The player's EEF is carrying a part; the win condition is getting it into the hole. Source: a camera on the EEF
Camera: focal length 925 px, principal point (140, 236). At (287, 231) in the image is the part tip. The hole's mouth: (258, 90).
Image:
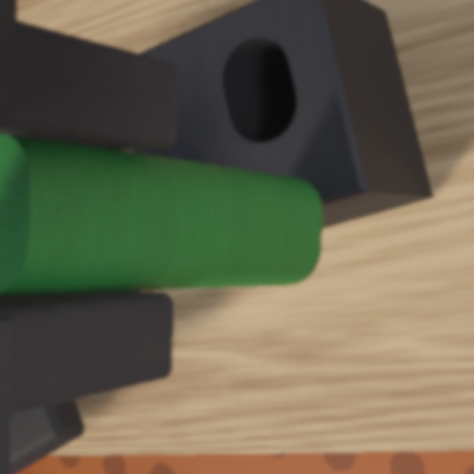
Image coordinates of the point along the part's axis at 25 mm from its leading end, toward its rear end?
(217, 226)
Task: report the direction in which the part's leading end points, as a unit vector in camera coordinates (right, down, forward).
[0.62, 0.03, 0.79]
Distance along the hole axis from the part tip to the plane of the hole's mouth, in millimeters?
7 mm
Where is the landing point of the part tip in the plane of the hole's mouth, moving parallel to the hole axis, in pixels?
(302, 231)
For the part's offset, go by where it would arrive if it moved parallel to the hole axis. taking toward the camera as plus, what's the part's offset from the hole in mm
+15 mm
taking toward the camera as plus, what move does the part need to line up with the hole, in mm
-15 mm
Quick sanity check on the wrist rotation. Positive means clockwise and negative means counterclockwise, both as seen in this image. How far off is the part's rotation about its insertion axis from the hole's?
16°
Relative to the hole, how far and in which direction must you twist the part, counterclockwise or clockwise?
Twist it 16° counterclockwise.
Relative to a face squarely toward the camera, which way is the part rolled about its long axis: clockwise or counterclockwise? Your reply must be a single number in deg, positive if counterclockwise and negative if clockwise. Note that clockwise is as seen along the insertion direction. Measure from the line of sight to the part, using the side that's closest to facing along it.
2
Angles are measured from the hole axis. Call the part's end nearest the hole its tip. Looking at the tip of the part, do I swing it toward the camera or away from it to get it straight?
Away
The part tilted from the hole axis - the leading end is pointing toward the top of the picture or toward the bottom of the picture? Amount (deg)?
1° down
